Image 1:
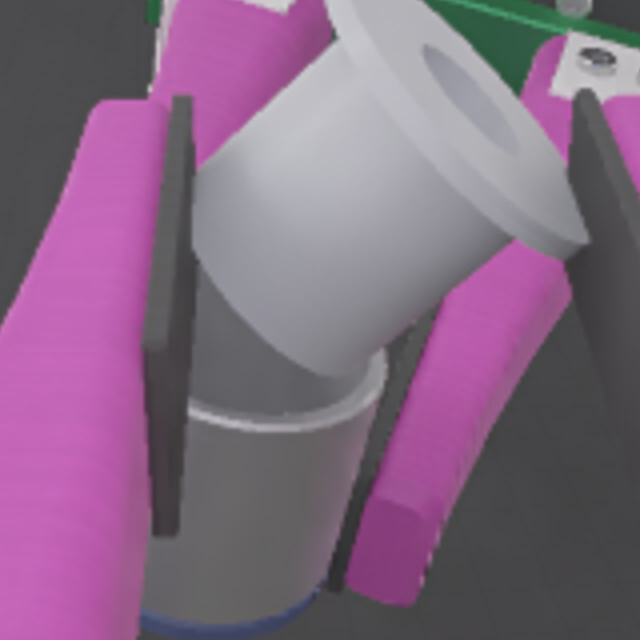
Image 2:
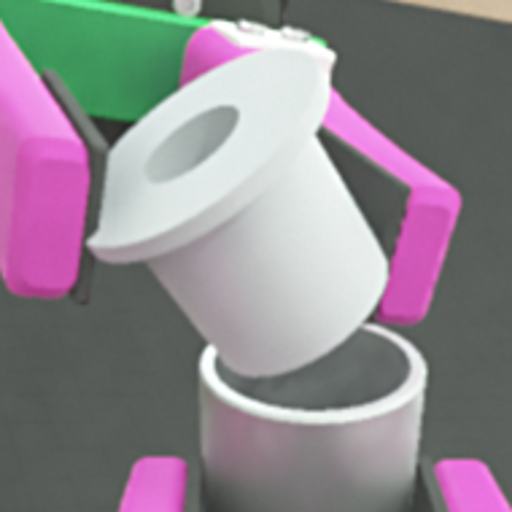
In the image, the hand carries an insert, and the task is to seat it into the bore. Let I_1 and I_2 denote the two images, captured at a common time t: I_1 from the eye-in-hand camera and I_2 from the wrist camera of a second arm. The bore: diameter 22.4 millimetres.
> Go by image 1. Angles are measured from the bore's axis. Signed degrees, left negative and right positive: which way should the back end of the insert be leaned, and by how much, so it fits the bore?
-32°
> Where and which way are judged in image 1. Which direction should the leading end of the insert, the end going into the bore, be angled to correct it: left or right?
right
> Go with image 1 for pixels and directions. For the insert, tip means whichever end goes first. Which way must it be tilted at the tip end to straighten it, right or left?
right
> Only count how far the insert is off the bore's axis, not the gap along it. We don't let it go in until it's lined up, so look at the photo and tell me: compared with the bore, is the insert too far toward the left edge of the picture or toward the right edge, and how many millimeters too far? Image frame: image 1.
Toward the right edge, 1.3 mm
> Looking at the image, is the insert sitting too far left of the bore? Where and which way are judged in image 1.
No
